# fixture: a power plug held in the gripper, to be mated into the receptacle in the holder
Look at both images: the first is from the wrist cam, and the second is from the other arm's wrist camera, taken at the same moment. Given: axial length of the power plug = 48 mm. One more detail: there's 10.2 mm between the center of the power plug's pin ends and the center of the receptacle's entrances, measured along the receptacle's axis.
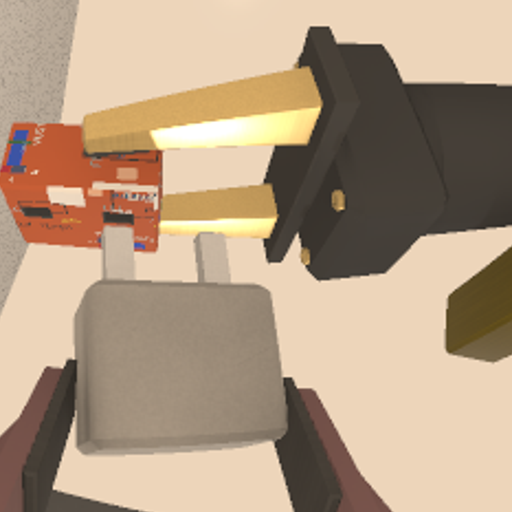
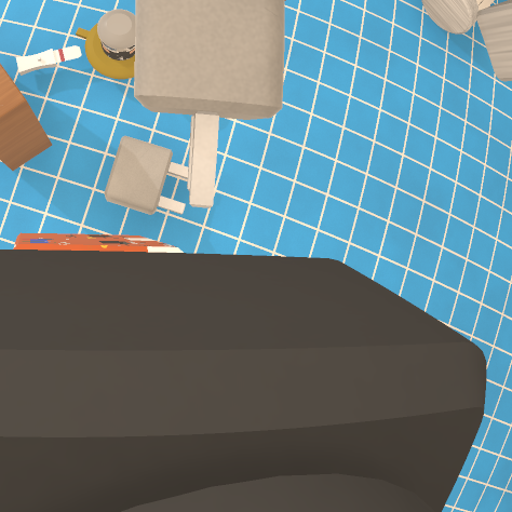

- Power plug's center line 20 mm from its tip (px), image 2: [204, 94]

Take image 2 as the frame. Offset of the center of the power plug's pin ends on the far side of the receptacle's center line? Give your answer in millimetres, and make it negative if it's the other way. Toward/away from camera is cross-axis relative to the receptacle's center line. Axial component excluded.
-19.7

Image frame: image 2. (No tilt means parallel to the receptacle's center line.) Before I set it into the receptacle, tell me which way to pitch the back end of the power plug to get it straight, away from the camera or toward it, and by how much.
Away from the camera by 9°

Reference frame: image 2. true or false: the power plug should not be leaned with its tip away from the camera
true
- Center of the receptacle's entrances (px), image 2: [106, 238]

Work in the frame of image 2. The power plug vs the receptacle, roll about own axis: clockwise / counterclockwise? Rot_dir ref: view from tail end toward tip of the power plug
Clockwise
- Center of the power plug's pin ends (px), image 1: [163, 232]
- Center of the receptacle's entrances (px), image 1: [77, 215]

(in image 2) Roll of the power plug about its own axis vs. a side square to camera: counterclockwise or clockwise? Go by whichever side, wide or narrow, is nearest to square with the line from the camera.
Counterclockwise
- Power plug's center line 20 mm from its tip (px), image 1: [171, 316]

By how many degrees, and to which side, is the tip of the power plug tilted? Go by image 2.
2° to the left

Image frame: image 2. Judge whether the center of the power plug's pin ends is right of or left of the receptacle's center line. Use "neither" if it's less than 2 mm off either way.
Right

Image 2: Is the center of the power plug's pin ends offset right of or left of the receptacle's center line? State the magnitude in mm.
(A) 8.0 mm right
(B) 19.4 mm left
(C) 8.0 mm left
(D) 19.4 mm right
D
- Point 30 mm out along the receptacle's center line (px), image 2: [108, 112]

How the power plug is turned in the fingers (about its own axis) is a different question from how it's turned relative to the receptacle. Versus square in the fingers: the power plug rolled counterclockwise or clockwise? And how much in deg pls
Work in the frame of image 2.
13° clockwise
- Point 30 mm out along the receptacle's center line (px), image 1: [59, 324]
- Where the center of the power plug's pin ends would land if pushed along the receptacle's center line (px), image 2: [196, 249]
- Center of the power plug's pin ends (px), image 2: [198, 197]
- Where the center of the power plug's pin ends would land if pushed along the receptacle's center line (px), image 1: [167, 193]
